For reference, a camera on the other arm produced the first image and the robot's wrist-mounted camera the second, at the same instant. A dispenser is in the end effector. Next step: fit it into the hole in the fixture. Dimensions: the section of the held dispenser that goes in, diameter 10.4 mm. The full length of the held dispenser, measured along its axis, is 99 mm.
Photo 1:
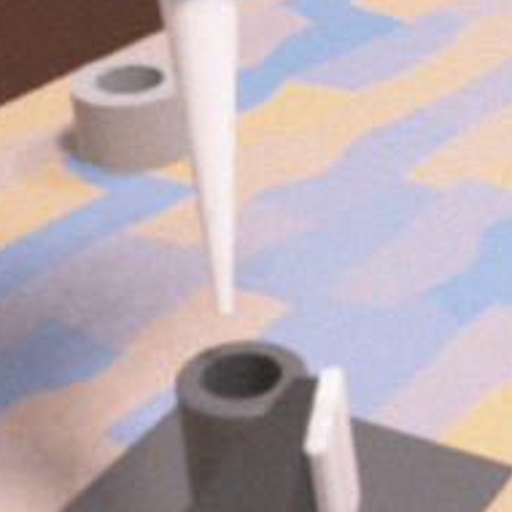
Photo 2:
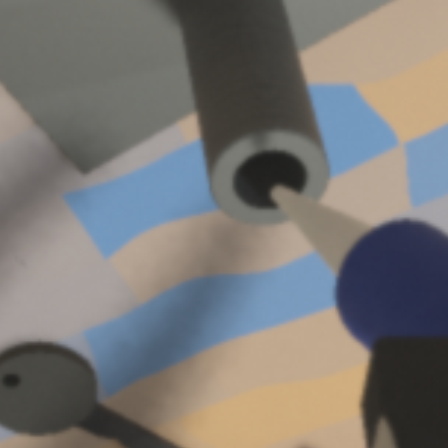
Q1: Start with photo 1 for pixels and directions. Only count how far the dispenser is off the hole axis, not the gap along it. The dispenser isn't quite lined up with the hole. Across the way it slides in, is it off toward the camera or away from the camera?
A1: away
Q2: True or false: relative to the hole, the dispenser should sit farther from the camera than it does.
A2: False
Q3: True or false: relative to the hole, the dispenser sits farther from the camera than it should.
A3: True
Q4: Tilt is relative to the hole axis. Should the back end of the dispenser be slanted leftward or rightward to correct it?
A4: It should be slanted leftward.
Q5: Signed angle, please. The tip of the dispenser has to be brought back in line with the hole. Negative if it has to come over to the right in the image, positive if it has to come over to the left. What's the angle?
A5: -2°
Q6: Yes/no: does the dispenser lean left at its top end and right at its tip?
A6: no
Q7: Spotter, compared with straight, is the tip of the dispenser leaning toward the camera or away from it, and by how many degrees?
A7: Toward the camera, 25°
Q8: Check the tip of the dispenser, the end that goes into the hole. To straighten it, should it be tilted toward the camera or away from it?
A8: Away from it
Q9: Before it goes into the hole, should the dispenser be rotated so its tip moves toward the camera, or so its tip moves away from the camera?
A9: It should be rotated so its tip moves away from the camera.
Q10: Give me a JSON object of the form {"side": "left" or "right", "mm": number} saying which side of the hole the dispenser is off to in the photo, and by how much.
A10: {"side": "left", "mm": 1.5}
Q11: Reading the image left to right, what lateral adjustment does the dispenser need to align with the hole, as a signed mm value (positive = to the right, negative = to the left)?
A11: +1.5 mm
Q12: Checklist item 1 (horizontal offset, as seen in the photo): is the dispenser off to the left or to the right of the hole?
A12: Left
